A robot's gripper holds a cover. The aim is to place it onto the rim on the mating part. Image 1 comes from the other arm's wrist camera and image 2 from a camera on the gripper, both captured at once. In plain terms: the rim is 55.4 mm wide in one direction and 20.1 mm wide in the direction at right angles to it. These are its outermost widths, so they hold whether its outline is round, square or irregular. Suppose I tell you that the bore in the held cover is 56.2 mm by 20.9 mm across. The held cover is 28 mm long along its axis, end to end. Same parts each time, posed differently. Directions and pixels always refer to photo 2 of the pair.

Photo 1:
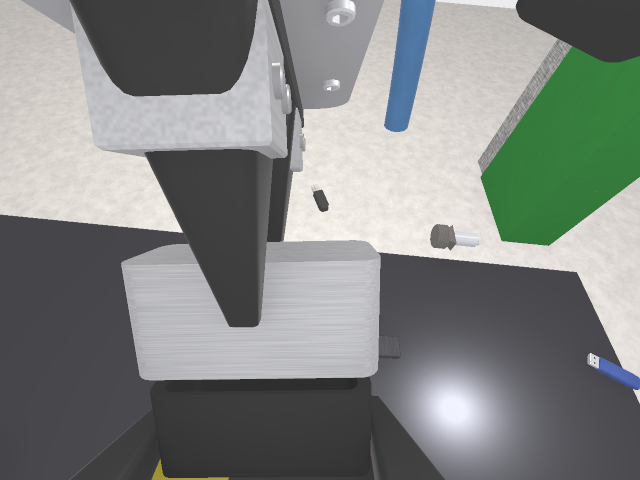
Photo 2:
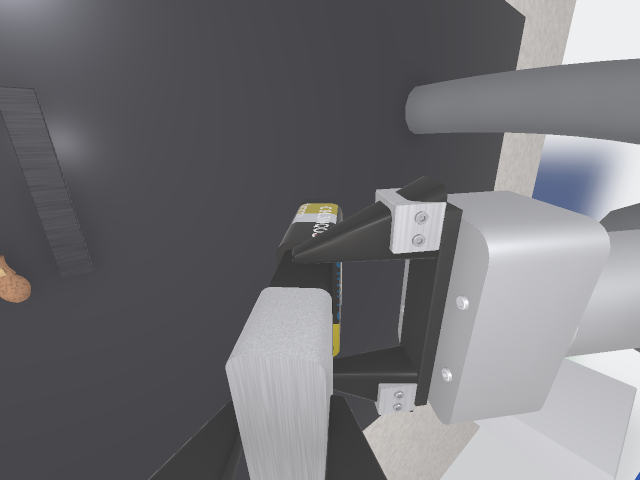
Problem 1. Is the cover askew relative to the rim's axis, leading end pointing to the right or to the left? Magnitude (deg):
0 deg

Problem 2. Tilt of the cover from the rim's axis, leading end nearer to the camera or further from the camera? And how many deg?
0 deg

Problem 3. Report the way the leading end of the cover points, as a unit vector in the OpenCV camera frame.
[0.10, -0.41, 0.90]

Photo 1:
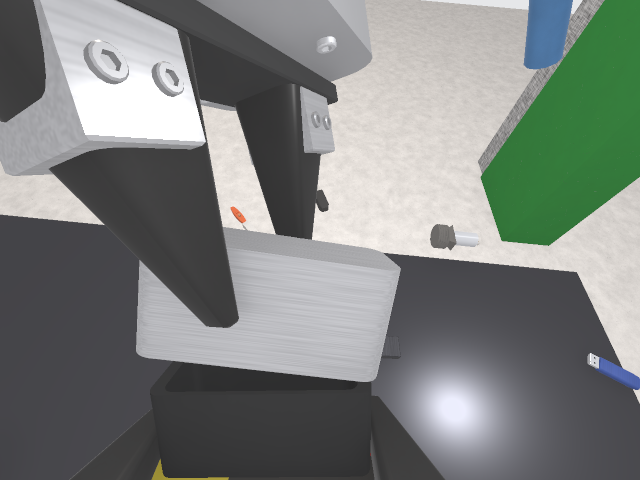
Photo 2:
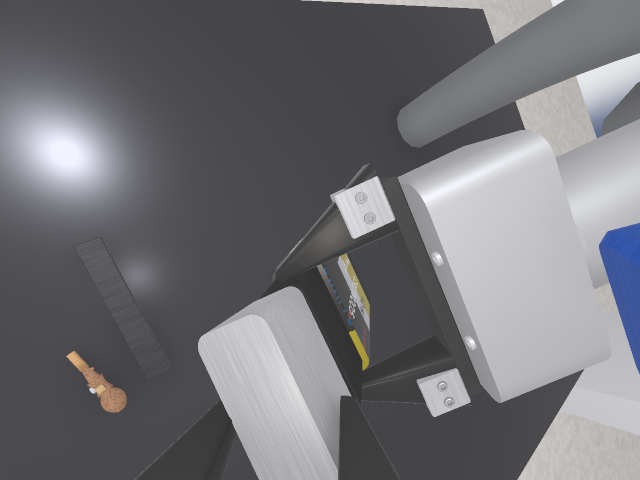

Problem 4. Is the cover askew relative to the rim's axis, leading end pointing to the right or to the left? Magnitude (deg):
7 deg right

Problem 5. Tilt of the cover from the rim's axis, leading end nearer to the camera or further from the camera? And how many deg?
8 deg further

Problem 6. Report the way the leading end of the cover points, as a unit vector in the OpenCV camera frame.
[0.26, -0.11, 0.96]
